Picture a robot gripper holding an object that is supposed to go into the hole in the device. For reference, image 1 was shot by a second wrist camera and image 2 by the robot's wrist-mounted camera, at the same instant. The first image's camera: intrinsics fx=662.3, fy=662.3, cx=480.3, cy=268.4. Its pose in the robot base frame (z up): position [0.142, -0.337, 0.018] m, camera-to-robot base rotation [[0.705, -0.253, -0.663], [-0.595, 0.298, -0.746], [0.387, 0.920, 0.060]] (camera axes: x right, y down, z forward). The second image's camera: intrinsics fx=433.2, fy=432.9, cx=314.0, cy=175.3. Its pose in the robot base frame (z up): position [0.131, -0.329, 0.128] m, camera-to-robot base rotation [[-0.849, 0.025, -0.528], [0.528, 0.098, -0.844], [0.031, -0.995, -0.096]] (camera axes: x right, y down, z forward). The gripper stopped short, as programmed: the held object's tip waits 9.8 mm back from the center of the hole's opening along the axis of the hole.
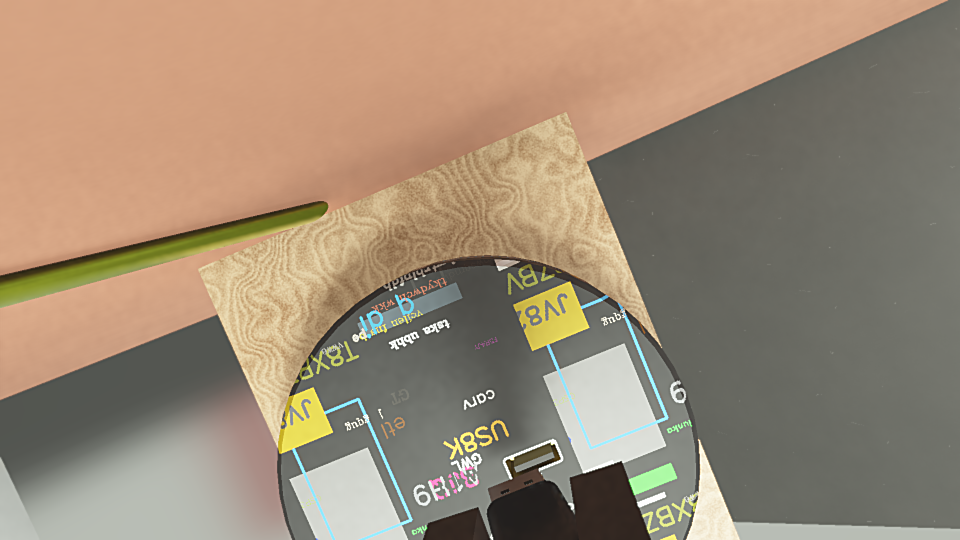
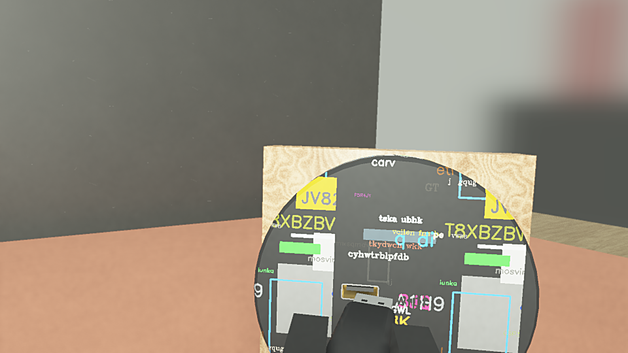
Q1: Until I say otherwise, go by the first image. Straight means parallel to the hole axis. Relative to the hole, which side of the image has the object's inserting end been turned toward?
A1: Left
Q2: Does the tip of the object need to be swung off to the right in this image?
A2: Yes.
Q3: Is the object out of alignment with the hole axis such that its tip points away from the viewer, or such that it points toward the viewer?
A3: away
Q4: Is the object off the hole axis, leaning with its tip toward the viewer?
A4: no
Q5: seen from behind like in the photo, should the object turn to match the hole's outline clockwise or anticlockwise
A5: anticlockwise
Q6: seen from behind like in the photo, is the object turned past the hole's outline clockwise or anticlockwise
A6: clockwise
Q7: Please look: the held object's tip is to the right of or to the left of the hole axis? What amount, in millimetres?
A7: left, 4.4 mm
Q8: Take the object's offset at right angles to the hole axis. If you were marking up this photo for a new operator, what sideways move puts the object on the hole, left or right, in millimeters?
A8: Right, 4.4 mm
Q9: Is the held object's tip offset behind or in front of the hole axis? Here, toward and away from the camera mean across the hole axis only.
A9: behind
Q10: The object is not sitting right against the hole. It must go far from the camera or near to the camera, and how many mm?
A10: Near to the camera, by 2.0 mm.
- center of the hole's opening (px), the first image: (533, 460)
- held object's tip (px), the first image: (516, 487)
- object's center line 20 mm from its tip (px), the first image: (532, 524)
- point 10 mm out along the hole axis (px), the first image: (535, 476)
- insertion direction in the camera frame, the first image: [0.02, -0.07, 1.00]
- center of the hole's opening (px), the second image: (359, 292)
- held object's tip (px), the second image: (374, 302)
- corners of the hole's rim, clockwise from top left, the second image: (342, 284), (377, 286), (377, 300), (342, 297)
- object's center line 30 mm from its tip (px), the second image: (361, 344)
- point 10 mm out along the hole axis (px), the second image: (359, 303)
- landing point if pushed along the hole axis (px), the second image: (373, 291)
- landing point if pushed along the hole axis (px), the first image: (515, 470)
